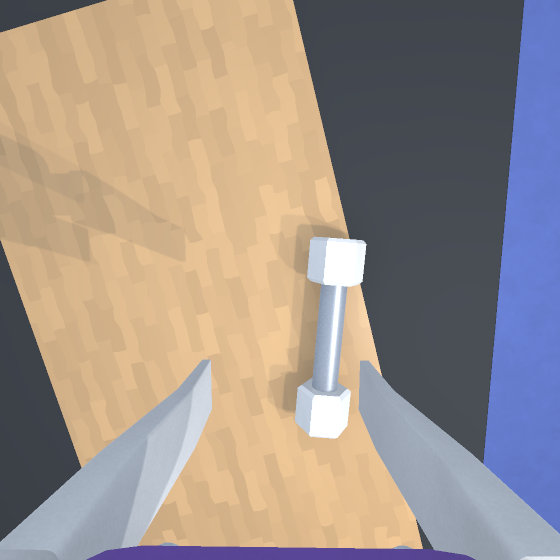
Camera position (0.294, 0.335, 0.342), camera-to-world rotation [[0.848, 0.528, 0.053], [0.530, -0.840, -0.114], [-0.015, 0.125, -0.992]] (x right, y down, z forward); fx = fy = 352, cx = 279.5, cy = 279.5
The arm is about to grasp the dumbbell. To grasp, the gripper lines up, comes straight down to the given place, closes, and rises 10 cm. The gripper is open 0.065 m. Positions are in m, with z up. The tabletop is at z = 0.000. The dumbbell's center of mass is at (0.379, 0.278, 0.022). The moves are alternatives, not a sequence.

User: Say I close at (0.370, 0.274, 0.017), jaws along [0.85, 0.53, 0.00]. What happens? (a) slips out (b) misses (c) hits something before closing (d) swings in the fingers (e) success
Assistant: e

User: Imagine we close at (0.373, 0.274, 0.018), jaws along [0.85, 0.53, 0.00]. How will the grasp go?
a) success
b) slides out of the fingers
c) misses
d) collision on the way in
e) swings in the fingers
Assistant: a

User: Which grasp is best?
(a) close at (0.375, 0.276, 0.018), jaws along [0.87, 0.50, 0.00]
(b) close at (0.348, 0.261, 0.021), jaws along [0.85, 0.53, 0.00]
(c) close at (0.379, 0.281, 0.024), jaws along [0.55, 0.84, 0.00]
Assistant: (a)

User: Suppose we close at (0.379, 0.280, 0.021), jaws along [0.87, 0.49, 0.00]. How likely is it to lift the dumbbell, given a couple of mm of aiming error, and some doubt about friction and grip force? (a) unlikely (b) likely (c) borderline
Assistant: b

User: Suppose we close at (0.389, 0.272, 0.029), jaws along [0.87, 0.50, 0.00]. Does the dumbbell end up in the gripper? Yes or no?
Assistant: No

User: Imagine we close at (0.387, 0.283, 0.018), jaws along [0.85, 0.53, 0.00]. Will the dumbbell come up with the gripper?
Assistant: Yes.
